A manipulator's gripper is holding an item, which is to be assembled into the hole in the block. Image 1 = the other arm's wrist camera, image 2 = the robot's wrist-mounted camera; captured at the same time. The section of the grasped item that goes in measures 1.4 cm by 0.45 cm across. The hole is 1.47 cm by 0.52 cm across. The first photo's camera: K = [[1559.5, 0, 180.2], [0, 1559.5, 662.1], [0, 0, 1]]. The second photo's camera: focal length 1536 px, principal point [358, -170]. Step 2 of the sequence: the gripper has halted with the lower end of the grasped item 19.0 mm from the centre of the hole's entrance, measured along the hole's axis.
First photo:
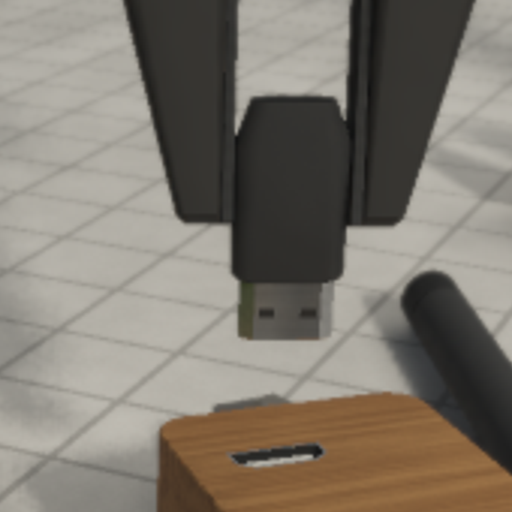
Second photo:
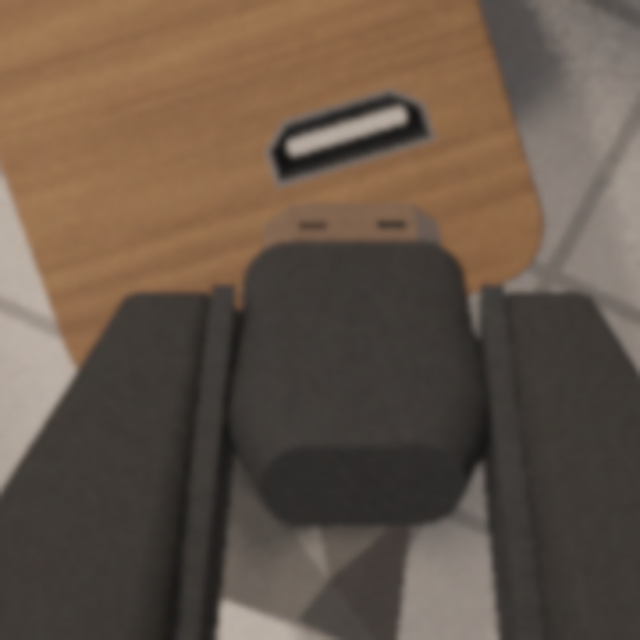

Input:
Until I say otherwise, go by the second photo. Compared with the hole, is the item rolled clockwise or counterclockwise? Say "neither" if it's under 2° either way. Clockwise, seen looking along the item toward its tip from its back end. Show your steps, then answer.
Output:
Across its tip, its midline runs from [264, 228] to [438, 226]
Matched to the hole, that would run from [268, 252] to [434, 202]
So it's rolled about 17° clockwise
Final answer: clockwise
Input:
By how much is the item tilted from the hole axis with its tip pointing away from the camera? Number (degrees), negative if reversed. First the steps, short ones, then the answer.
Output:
Tip at [351, 227]
30 mm back along its center line: [361, 448]
If it were straight, that would be at [352, 421]
The difference has a component of 27.1 px farther from the camera
At about 15.28 px/mm, that's 27.1 / 15.28 = 1.8 mm
Its back end leans asin(1.8 / 30) = 3° that way, so its tip points closer to the camera
Final answer: -3
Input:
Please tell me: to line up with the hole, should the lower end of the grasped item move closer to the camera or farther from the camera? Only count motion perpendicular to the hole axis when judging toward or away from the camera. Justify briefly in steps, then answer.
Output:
The second photo: tip at [351, 227], hole at [346, 134]
The first photo: tip at [284, 336], hole at [279, 455]
Let g be the gap along the axis, d the offset away from the second photo's camera, and s the offset to the right in the second photo
s ≈ 0.4 mm
In the second photo it looks 7.4 mm out along the axis: 0.33 g + 0.94 d = 7.4
In the first photo it looks 17.7 mm out along the axis: 0.9 g + 0.42 d - 0.05 s = 17.7
Solving: g = 19.2 mm, d = 1.1 mm
Final answer: closer
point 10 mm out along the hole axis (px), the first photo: [283, 395]
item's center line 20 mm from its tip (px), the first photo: [289, 200]
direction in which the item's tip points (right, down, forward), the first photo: [-0.01, 0.87, 0.49]
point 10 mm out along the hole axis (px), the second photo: [346, 173]
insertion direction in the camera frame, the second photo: [-0.01, -0.14, 0.99]
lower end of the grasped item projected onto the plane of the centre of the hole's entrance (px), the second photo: [350, 147]
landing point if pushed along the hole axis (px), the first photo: [276, 452]
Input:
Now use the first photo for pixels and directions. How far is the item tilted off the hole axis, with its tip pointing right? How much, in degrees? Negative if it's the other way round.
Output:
+1
